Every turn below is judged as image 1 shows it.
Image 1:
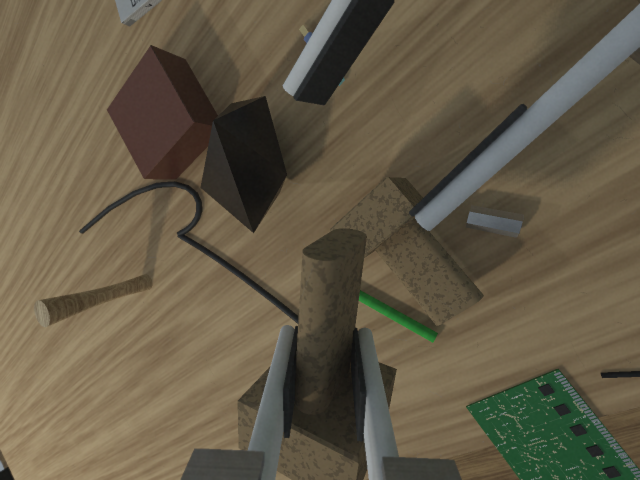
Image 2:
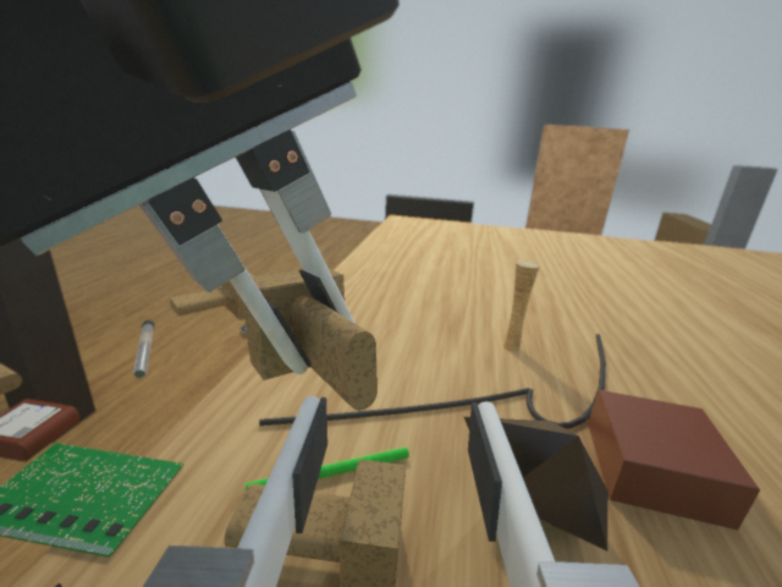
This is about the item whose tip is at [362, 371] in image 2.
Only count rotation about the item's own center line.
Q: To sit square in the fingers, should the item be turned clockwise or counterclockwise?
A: Counterclockwise
